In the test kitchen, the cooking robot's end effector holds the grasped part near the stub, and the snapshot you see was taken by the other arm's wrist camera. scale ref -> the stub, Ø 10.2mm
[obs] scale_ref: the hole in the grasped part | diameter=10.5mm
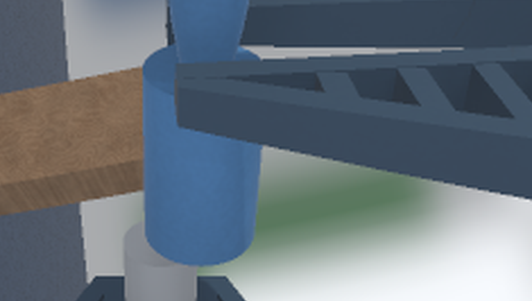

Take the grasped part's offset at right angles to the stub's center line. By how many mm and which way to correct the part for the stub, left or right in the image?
5.2 mm left
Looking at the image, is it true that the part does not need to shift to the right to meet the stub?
Yes
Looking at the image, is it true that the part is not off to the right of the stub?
No
